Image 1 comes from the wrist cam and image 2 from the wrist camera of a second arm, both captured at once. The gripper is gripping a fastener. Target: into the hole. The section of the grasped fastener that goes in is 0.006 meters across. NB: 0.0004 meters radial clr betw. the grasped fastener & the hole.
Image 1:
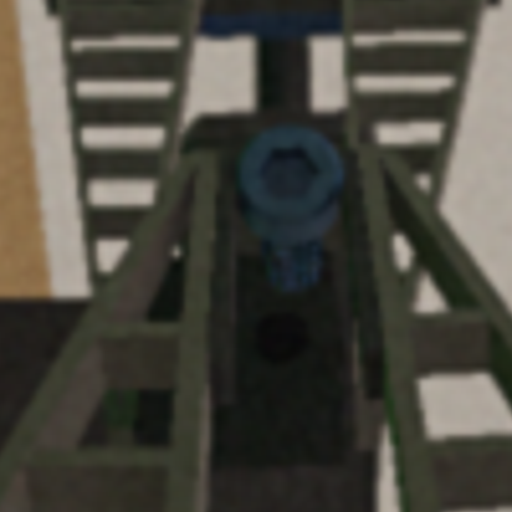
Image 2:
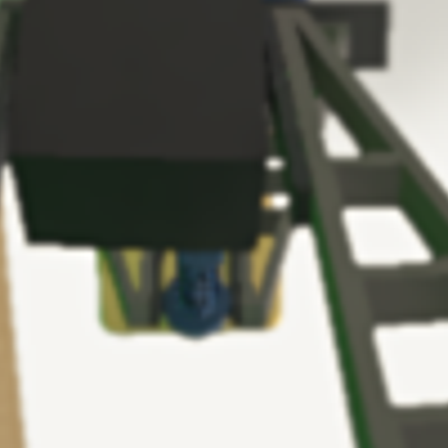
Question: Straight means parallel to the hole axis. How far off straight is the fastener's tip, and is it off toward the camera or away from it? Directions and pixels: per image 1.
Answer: 8°, away from the camera

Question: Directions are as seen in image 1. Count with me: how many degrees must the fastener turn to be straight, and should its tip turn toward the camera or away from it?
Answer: 8 degrees, toward the camera.

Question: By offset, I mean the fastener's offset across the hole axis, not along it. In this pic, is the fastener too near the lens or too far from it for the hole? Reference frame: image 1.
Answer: Too near

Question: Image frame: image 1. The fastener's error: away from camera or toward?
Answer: Toward the camera.

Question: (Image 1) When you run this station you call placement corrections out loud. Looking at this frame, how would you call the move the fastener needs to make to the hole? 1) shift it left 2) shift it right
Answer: 1

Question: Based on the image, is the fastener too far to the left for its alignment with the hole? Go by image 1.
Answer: No

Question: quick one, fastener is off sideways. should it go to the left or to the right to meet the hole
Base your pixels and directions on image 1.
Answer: to the left
